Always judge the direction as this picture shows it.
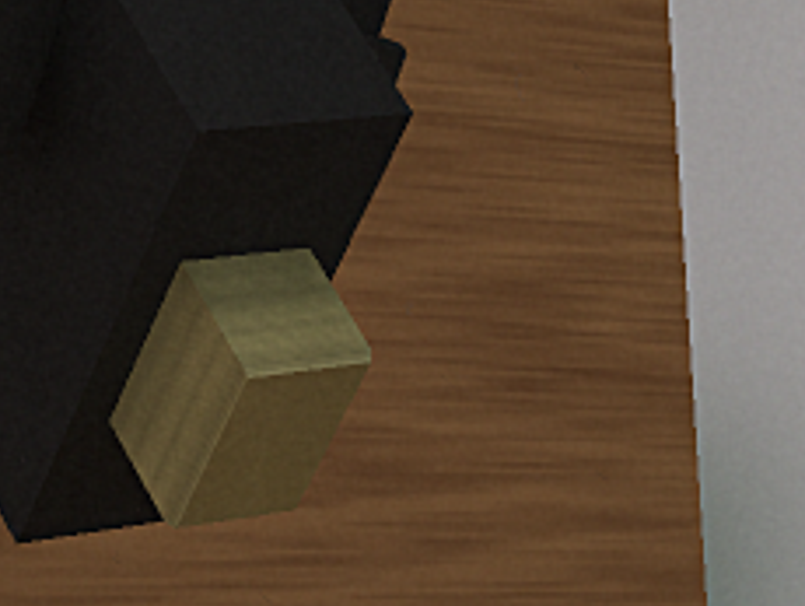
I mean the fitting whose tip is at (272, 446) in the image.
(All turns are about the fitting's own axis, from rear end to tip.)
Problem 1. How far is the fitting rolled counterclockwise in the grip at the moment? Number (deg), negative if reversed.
20
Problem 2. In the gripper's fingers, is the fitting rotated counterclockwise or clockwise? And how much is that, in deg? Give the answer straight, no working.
20° counterclockwise
